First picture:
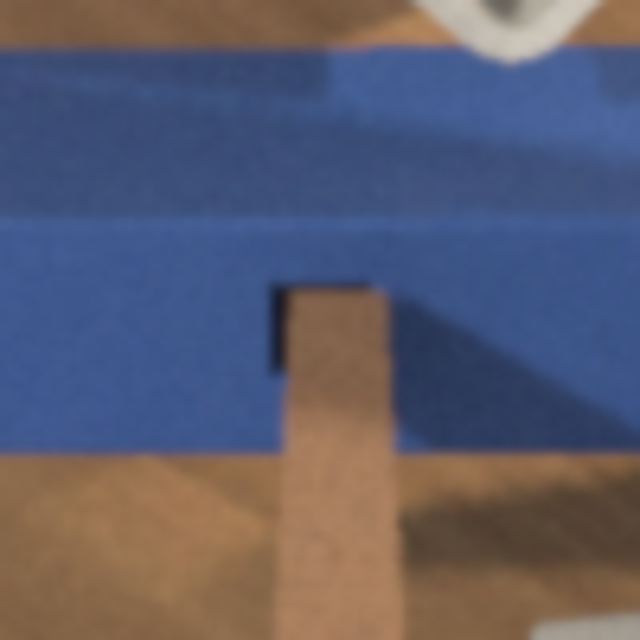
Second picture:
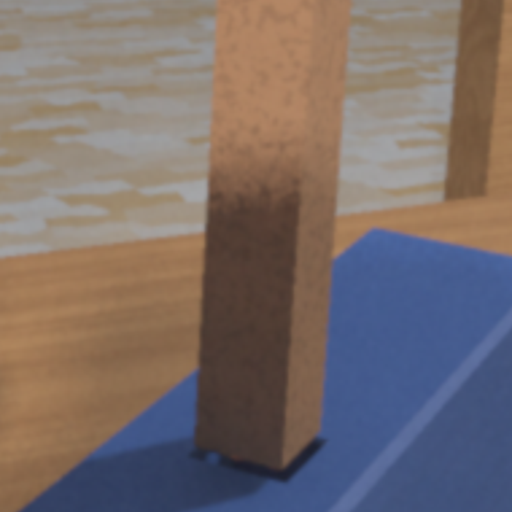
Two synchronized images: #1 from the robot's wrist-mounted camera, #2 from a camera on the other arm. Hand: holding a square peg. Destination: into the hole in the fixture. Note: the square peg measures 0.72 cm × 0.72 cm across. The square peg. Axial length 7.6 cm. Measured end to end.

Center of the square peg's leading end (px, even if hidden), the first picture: (338, 331)
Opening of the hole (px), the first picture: (322, 330)
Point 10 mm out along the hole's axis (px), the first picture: (321, 386)
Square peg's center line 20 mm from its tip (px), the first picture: (338, 451)
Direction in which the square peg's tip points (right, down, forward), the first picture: [0.02, -0.40, 0.92]
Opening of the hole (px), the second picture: (259, 448)
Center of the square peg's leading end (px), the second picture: (257, 443)
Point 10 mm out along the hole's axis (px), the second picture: (266, 327)
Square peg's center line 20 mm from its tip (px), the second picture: (273, 193)
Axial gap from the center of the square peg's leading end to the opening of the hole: 1.1 mm
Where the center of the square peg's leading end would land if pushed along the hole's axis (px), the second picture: (256, 455)
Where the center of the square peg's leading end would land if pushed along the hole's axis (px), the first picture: (338, 326)
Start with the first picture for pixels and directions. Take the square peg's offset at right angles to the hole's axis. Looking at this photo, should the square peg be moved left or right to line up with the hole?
It should be moved left.
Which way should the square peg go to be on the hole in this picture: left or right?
left
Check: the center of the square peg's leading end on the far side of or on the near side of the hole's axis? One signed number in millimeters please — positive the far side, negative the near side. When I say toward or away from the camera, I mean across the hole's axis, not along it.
-0.4
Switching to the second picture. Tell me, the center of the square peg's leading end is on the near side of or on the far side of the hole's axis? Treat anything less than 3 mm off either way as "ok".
ok
